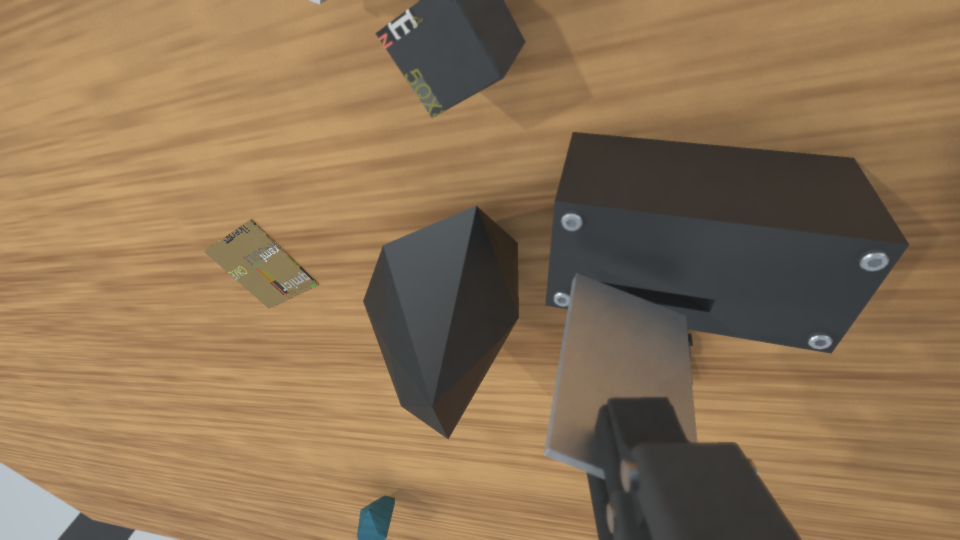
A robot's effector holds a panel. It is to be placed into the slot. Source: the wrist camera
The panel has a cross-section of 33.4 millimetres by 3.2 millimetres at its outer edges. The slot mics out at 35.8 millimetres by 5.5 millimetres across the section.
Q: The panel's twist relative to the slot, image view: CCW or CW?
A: CW
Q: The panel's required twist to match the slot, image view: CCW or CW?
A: CCW
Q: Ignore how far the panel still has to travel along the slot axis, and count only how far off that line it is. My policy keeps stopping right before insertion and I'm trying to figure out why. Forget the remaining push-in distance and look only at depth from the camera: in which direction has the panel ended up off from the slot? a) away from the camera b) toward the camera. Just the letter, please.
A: b
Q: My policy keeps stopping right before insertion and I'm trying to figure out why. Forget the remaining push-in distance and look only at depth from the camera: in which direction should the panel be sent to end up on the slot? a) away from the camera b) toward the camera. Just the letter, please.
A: a
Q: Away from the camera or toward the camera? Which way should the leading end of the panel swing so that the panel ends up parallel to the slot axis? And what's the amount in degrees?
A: Toward, 1 degree
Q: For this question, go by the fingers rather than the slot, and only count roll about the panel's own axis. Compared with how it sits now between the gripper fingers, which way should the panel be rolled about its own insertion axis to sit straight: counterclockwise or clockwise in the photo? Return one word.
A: counterclockwise
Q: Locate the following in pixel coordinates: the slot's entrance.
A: x=650, y=296
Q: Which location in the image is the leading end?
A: x=628, y=297
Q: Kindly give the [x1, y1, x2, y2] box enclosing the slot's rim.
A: [590, 280, 715, 312]
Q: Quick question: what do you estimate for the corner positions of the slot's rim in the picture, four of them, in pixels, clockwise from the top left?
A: x=592, y=280, x=715, y=299, x=709, y=312, x=590, y=293
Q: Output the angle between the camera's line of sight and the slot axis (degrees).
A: 44 degrees
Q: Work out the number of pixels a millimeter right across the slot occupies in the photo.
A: 3.4
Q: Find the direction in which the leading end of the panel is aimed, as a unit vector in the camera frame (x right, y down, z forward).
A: [0.25, -0.62, 0.74]
